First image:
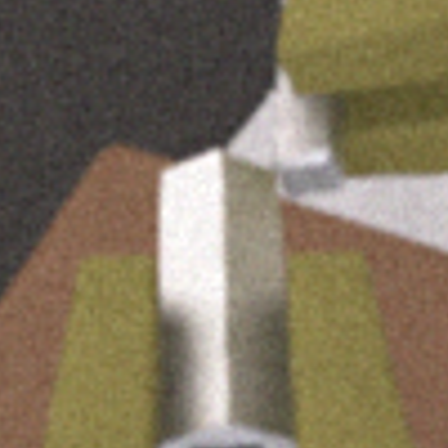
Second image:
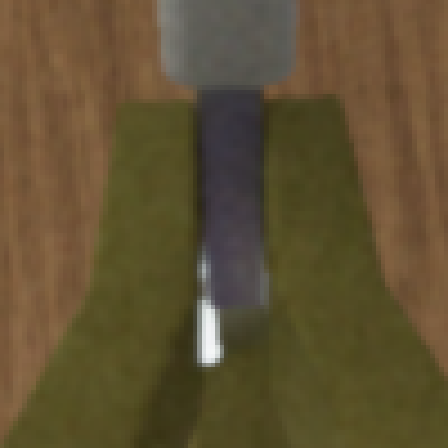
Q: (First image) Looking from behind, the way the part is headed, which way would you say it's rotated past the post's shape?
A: Clockwise.
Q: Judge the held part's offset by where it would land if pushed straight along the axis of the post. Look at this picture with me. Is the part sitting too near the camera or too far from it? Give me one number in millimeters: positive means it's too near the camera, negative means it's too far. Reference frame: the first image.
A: -2 mm
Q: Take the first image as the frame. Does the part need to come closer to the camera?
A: Yes.
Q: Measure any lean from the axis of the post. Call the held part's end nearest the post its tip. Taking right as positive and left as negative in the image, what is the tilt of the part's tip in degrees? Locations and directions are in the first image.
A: -5°
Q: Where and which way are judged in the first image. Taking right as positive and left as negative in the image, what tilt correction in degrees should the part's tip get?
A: 5°
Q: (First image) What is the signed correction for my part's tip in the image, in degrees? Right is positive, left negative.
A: 5°
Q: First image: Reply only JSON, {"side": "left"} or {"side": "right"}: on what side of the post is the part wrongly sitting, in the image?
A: {"side": "left"}
